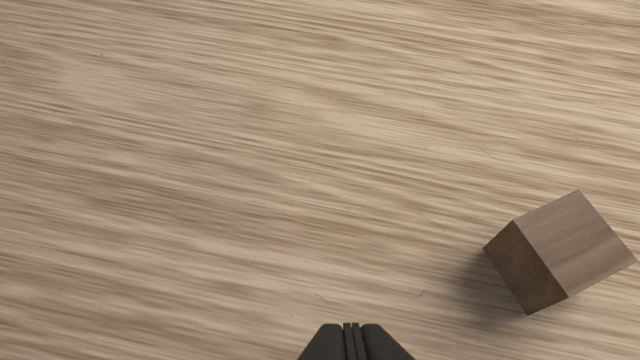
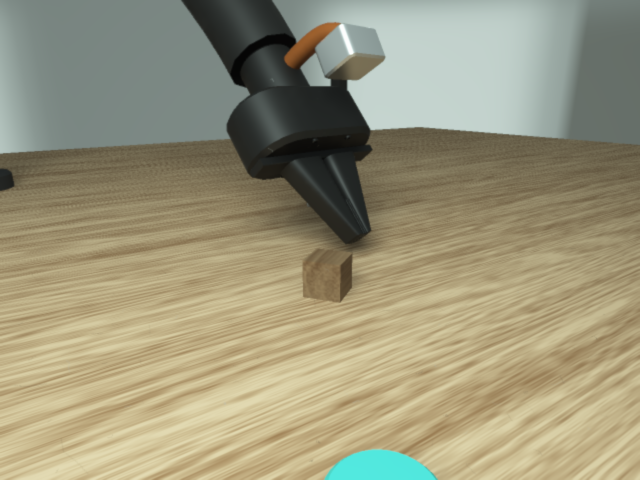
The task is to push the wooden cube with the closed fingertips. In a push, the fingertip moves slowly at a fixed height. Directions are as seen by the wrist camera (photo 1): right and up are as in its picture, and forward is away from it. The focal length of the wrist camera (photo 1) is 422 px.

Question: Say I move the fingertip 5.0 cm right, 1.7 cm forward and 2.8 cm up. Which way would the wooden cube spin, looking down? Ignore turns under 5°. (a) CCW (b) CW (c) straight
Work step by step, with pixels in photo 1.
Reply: The push goes from [349, 352] to [520, 231].
In photo 1, it goes mostly right.
The center of mass is at [552, 254]. Projected to the push's height, it's at [557, 250].
The push's line passes above the center of mass.
Pushing right, above the center of mass, turns it clockwise.
Answer: b
